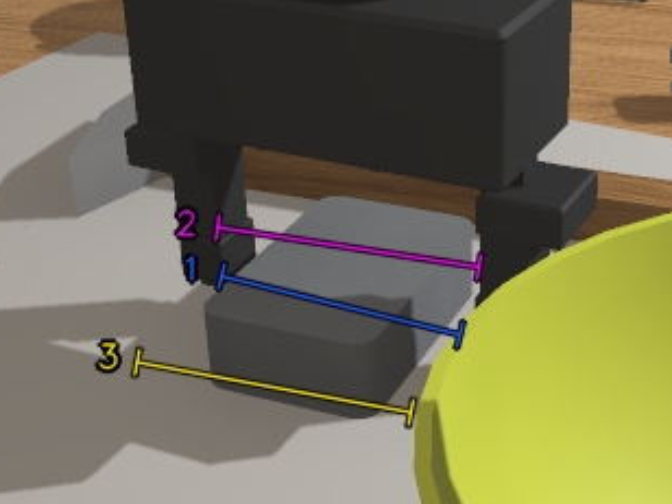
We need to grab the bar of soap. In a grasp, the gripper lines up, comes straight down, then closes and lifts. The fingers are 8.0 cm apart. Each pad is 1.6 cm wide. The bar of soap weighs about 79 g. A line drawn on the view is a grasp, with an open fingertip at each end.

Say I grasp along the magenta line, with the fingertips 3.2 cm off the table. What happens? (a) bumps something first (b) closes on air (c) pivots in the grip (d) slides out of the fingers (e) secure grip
b
